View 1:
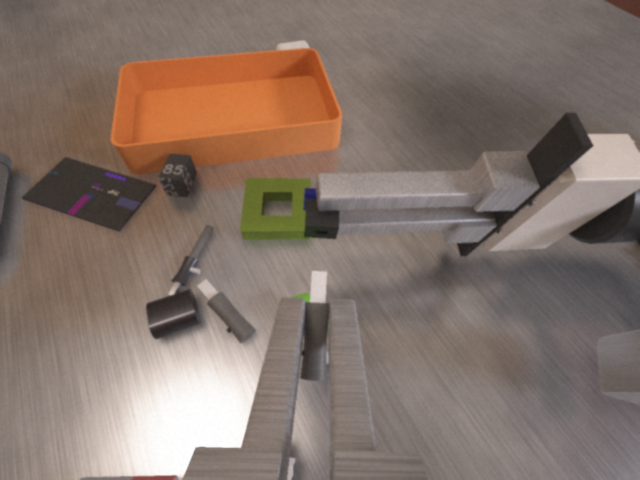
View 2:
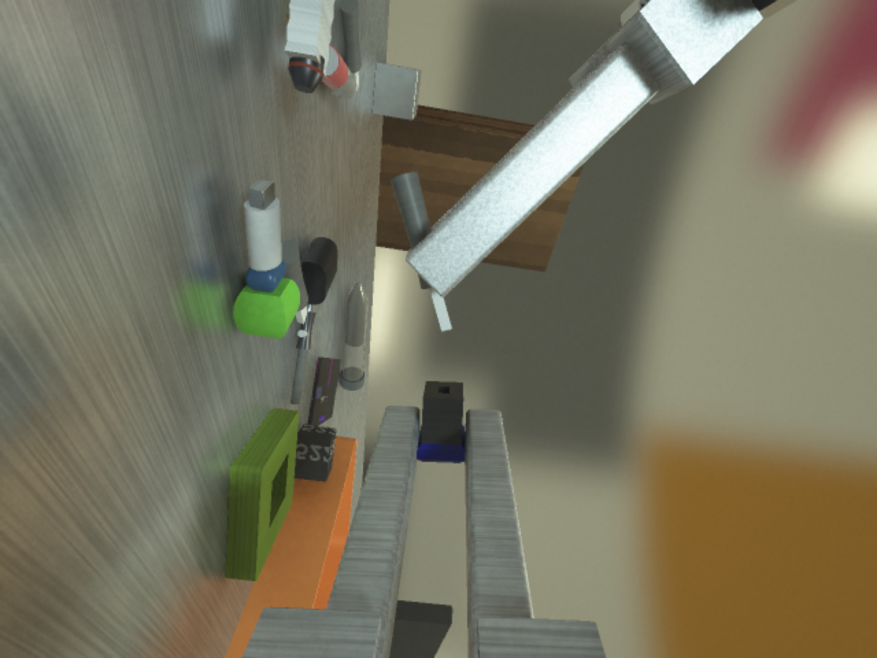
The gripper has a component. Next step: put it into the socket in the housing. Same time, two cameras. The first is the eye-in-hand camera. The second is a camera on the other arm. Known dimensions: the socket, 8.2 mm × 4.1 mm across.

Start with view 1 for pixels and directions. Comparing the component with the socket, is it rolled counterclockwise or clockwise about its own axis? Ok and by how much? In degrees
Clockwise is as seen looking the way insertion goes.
4° counterclockwise

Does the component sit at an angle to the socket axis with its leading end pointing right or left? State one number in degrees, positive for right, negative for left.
1

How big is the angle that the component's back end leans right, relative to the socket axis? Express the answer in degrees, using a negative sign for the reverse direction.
-1

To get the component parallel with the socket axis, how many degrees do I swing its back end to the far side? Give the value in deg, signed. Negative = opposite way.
-17

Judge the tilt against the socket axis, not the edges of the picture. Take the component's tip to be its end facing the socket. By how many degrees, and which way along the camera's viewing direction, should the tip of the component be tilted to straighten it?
17° away from the camera

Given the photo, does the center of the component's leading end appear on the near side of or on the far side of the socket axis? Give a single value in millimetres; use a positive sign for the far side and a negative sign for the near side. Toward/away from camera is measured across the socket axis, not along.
-0.1
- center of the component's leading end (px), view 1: [319, 271]
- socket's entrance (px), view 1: [321, 232]
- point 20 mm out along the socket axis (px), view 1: [319, 265]
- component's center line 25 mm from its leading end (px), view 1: [316, 319]
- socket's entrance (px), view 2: [443, 389]
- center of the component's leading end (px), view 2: [446, 328]
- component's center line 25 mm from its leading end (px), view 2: [427, 260]
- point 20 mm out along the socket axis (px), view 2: [445, 337]
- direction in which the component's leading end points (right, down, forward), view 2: [0.26, 0.94, 0.21]
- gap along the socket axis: 23.3 mm
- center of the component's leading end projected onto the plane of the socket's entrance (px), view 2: [444, 389]
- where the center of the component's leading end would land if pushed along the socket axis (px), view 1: [321, 232]

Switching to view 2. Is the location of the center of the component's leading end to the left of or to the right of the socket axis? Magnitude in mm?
0.1 mm right

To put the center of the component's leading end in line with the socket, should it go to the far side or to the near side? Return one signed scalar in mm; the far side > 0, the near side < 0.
0.0
